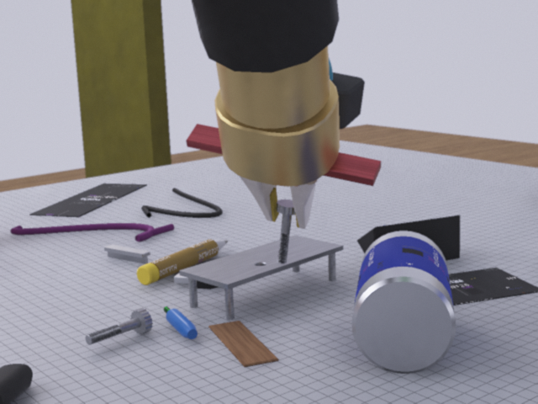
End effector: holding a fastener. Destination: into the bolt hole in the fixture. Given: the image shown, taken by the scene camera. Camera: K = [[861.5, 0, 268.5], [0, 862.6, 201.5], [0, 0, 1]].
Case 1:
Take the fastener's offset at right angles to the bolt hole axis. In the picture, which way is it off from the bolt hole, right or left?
right
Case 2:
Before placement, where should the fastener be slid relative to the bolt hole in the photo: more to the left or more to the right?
It should be slid more to the left.
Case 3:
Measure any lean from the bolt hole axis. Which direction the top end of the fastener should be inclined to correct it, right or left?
It should be inclined to the left.
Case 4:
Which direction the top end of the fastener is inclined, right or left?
It is inclined to the right.
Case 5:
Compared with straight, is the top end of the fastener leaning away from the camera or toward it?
Toward
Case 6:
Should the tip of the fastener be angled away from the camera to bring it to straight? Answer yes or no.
no
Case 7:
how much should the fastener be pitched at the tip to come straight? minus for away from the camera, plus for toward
+8°
